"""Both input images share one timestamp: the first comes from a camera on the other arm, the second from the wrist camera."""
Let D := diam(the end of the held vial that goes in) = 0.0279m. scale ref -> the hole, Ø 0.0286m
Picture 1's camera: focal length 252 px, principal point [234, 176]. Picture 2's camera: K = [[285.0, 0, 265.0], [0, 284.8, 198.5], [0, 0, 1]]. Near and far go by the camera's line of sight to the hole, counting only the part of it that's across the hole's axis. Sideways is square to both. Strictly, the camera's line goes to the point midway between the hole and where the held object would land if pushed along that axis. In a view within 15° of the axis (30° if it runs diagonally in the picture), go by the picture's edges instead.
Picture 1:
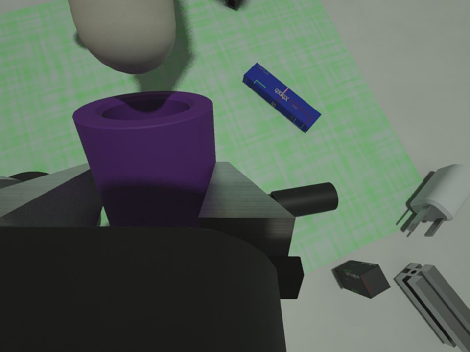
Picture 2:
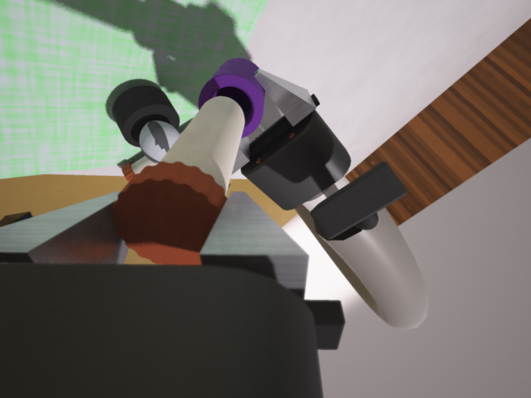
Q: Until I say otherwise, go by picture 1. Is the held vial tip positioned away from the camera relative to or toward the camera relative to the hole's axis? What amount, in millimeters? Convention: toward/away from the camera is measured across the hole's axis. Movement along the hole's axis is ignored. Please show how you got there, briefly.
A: Picture 1: tip at [136, 73], hole at [146, 105]
Picture 2: tip at [225, 113], hole at [230, 108]
Let g be the gap along the axis, d the offset away from picture 1's camera, and s the offset to the right in picture 1
s ≈ -1.3 mm
In picture 1 it looks 10.2 mm out along the axis: 0.97 g + 0.24 d = 10.2
In picture 2 it looks -2.1 mm across the axis (right is positive): -1.0 d + 0.06 s = -2.1
Solving: g = 10.0 mm, d = 2.0 mm
So: Away, 2.0 mm
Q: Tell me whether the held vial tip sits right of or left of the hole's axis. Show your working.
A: Tip at [136, 73], hole at [146, 105]
Gap along the axis ≈ 10.0 mm
Pushed straight in, it lands at [142, 104]
Its miss has a component of 4.0 px left
Scale that way ≈ 3.08 px/mm
Offset = 4.0 / 3.08 = 1.3 mm
So: Left
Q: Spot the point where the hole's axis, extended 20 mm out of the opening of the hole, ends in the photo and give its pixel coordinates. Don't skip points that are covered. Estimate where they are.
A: [134, 37]
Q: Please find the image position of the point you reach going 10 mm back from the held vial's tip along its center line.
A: [130, 37]
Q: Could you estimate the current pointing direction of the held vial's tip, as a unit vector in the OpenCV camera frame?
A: [0.00, 0.87, 0.50]
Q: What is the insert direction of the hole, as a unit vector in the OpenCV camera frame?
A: [0.01, 0.86, 0.51]
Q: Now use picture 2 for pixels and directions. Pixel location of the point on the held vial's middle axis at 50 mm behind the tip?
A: [211, 143]
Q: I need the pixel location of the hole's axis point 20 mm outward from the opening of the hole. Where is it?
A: [226, 118]
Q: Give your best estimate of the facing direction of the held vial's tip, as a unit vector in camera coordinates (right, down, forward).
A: [0.03, -0.55, 0.84]
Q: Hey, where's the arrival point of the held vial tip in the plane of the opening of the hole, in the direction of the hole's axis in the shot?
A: [227, 109]
